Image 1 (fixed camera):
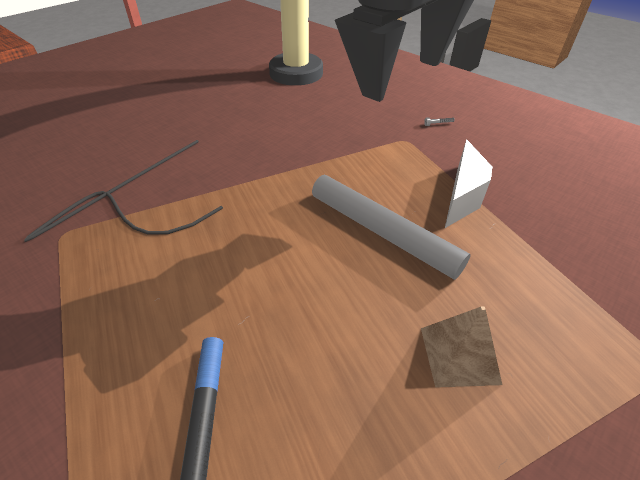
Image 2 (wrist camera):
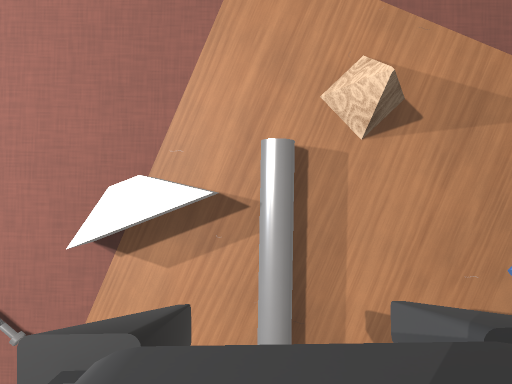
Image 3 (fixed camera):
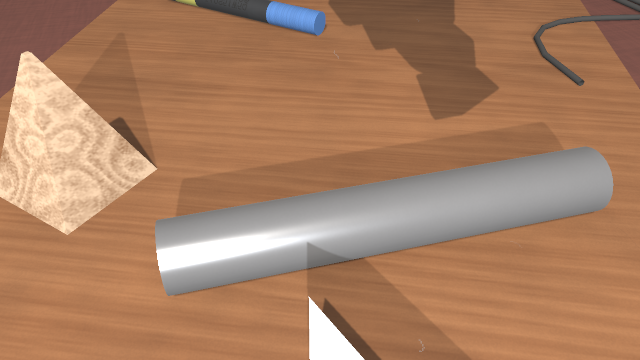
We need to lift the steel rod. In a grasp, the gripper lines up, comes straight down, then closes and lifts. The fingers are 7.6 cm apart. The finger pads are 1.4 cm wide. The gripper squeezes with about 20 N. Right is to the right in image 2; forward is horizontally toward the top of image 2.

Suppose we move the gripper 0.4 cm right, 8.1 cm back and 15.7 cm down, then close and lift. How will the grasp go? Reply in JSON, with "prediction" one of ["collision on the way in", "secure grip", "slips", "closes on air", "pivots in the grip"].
{"prediction": "pivots in the grip"}
